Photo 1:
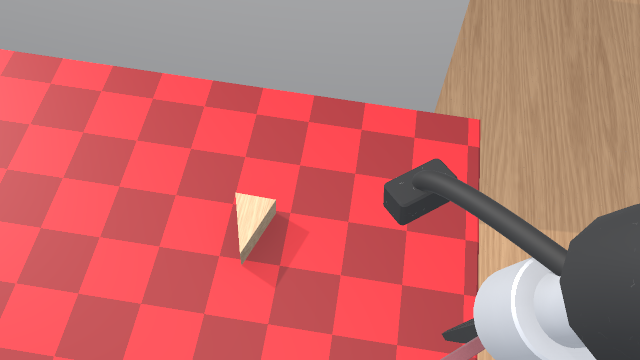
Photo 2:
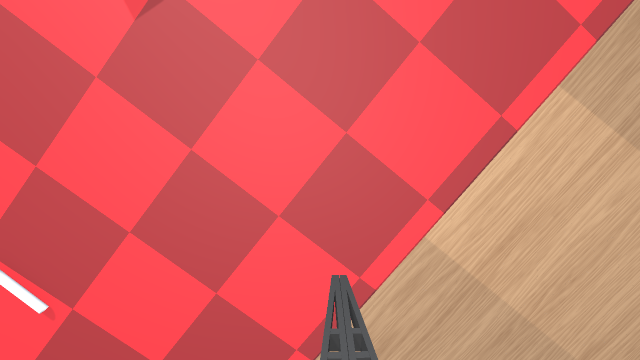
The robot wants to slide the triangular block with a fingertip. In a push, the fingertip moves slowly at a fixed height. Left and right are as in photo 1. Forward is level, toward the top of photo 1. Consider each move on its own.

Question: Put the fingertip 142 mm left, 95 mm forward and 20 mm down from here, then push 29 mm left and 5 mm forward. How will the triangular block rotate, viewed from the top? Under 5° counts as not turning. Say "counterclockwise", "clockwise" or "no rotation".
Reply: clockwise

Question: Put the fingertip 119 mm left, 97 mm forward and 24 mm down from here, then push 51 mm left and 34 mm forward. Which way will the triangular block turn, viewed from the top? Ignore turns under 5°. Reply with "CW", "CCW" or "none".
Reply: CCW

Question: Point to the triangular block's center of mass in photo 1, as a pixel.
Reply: (251, 221)

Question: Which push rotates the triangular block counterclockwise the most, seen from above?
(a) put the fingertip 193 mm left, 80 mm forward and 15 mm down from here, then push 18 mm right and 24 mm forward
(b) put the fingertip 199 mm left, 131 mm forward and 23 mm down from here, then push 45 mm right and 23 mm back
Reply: (a)

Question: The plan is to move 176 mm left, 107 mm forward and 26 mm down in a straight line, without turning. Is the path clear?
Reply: No

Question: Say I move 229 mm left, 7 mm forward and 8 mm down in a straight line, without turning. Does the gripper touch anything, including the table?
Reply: No.

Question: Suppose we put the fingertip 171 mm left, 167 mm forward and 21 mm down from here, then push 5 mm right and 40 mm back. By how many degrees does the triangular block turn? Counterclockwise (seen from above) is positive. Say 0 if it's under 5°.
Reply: 0

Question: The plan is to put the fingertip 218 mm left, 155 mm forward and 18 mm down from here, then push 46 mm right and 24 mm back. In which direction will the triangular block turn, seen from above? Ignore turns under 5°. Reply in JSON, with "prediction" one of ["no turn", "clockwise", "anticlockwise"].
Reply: {"prediction": "clockwise"}

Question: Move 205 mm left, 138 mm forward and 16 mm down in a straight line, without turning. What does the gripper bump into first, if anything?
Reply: The triangular block

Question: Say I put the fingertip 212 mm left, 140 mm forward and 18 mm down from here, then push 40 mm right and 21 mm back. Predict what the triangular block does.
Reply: It slides, and turns clockwise by about 15° (seen from above).

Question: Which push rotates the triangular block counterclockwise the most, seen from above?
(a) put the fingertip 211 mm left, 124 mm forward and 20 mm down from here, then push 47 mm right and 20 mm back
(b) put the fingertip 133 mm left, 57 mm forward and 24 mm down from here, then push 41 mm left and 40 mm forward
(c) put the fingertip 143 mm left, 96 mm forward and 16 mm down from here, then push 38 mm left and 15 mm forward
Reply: (a)

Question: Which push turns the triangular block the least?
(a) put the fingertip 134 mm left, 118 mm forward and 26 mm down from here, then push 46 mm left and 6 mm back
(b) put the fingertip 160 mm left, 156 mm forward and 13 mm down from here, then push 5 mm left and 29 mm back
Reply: (b)
